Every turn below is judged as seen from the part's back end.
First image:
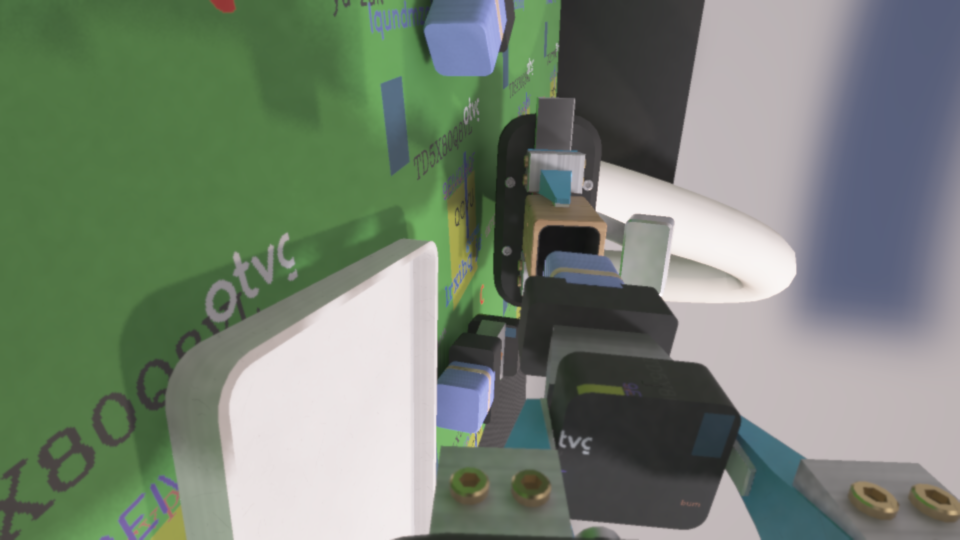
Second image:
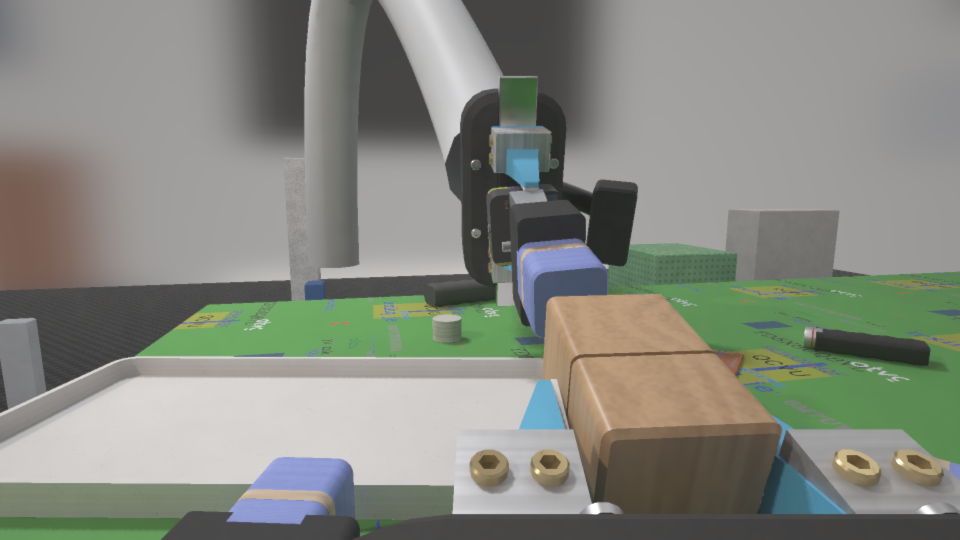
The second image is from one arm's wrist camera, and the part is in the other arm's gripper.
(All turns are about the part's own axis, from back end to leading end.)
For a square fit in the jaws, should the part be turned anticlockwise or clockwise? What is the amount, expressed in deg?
4 degrees anticlockwise
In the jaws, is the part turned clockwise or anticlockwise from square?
clockwise
